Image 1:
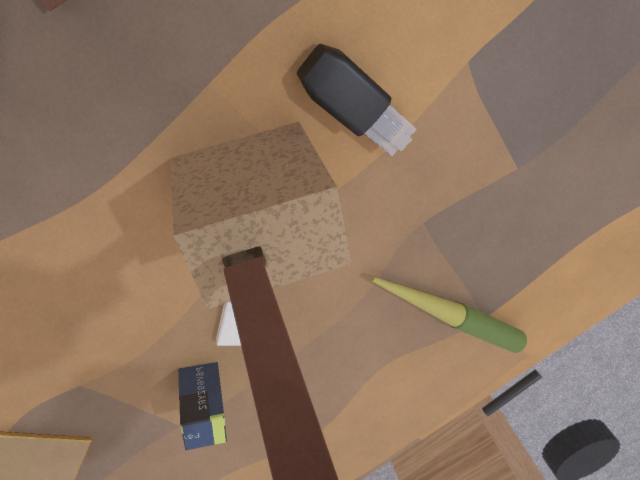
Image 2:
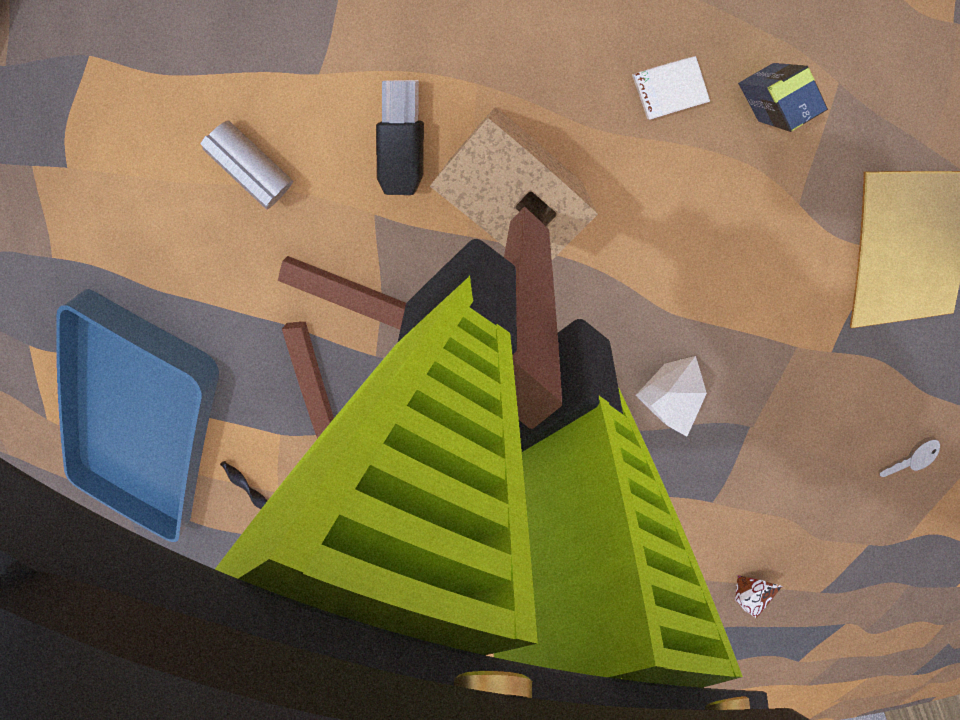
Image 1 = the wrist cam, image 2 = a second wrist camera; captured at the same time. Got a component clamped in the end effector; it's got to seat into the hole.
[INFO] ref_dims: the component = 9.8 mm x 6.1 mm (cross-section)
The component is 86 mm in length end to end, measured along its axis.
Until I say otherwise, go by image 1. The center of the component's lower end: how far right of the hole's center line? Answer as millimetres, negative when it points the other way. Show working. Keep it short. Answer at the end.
Leading end at (245, 271), hole at (244, 262)
Gap along the axis ≈ 7.3 mm
Pushed straight in, it lands at (241, 254)
Its miss has a component of 1.5 px left
Scale that way ≈ 3.87 px/mm
Offset = 1.5 / 3.87 = 0.4 mm
Final answer: -0.4
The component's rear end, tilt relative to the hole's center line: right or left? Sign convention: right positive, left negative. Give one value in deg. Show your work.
Leading end at (245, 271)
50 mm back along its center line: (297, 452)
If it were straight, that would be at (285, 454)
The difference has a component of 12.7 px right
At about 5.99 px/mm, that's 12.7 / 5.99 = 2.1 mm
Its rear end leans asin(2.1 / 50) = 2° that way, so its leading end points left
Final answer: 2
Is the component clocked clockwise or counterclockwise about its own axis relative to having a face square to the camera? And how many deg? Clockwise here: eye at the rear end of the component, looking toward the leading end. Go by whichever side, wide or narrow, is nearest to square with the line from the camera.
Counterclockwise, 1°
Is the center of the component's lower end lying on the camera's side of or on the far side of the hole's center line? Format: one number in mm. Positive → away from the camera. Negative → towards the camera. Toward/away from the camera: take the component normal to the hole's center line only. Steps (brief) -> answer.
Image 1: leading end at (245, 271), hole at (244, 262)
Image 2: leading end at (529, 225), hole at (536, 211)
Let g be the gap along the axis, d the offset away from image 1's camera, and s the offset to the right in image 1
s ≈ -0.4 mm
In image 1 it looks 2.1 mm out along the axis: 0.62 g + 0.79 d = 2.1
In image 2 it looks 4.0 mm out along the axis: 0.27 g - 0.58 d - 0.77 s = 4.0
Solving: g = 7.2 mm, d = -3.0 mm
Final answer: -3.0
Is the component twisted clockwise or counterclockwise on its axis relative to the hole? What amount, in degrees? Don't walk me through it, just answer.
Clockwise, 2°
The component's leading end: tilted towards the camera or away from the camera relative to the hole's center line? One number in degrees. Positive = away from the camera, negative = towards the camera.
0
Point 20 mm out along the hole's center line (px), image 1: (256, 314)
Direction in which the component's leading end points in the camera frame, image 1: [-0.30, -0.56, 0.77]
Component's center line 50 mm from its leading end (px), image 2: (526, 292)
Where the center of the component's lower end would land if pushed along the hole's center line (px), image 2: (529, 218)
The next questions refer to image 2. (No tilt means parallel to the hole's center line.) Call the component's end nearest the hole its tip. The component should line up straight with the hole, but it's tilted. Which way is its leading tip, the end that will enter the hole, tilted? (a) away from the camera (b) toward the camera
a
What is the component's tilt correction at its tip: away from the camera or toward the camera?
The tip needs 2° toward the camera.
